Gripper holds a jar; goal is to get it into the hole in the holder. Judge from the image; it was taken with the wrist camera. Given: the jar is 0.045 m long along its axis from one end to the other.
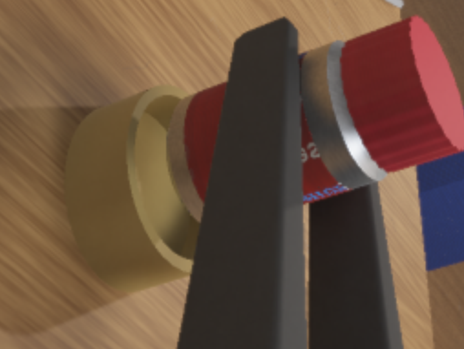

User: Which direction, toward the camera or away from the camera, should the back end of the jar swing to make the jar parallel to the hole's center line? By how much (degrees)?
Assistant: 1 degree away
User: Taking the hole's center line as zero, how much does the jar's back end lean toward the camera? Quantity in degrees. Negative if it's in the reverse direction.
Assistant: 1
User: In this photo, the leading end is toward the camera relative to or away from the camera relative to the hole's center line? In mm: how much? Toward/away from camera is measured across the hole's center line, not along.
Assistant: 3.2 mm toward
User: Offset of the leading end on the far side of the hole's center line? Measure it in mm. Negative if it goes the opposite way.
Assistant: -3.2
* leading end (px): [198, 163]
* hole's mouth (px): [184, 173]
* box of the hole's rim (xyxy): [134, 95, 226, 259]
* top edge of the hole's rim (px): [163, 95]
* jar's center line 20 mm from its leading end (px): [298, 128]
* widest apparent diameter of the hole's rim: 168 px
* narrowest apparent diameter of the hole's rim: 87 px
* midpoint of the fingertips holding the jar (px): [304, 74]
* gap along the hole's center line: 5.2 mm
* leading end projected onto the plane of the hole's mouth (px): [173, 171]
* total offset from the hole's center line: 3.3 mm
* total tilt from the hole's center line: 1 degree
